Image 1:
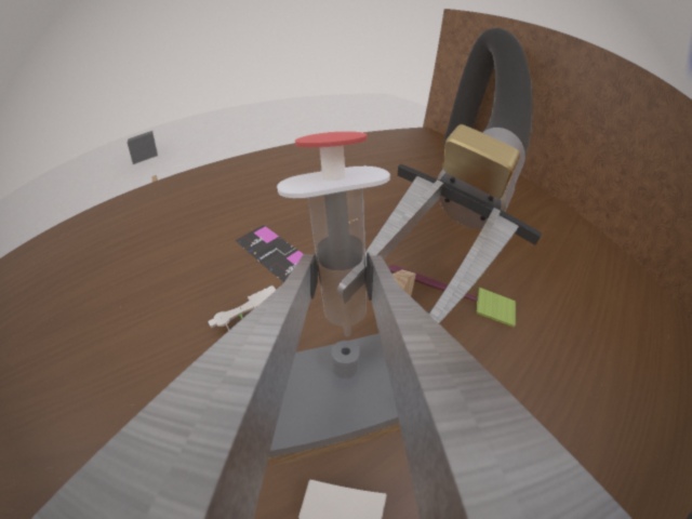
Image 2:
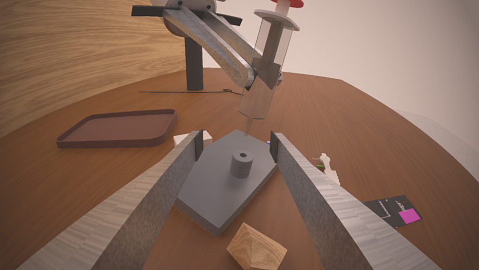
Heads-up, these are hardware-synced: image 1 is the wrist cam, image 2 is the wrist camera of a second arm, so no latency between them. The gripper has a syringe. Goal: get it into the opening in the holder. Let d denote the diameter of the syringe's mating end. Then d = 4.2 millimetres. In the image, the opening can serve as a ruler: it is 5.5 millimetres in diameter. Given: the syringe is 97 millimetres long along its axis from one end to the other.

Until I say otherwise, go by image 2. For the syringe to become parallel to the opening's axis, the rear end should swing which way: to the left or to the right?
Left
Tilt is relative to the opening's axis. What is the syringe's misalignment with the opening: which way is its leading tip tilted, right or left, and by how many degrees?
Left, 4 degrees
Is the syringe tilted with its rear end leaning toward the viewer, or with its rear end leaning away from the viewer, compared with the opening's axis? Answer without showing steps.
Away
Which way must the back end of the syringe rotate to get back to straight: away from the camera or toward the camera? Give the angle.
Toward the camera, 4°
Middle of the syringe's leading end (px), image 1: (347,334)
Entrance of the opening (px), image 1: (345,351)
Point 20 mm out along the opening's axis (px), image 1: (346,328)
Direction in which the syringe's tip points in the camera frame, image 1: [0.06, 0.83, 0.56]
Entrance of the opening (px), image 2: (243,155)
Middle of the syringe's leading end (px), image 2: (245,135)
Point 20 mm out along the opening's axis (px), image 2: (248,132)
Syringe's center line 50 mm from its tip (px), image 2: (265,66)
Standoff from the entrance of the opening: 16.8 mm
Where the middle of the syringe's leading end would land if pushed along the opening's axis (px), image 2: (241,154)
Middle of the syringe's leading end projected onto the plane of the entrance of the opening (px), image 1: (346,353)
